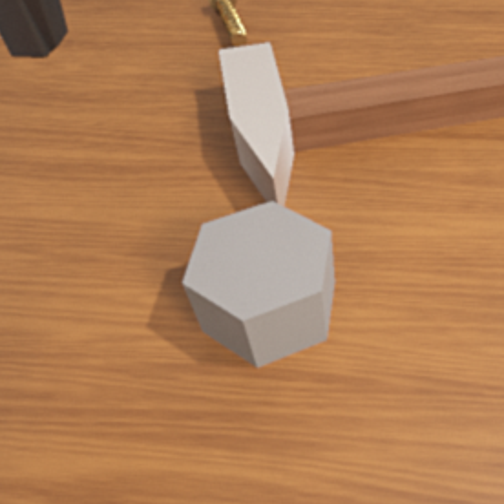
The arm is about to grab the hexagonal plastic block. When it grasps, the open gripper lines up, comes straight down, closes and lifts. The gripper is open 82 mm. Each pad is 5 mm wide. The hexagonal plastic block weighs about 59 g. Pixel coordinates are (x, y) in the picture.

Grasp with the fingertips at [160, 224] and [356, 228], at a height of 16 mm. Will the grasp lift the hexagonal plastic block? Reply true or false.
false
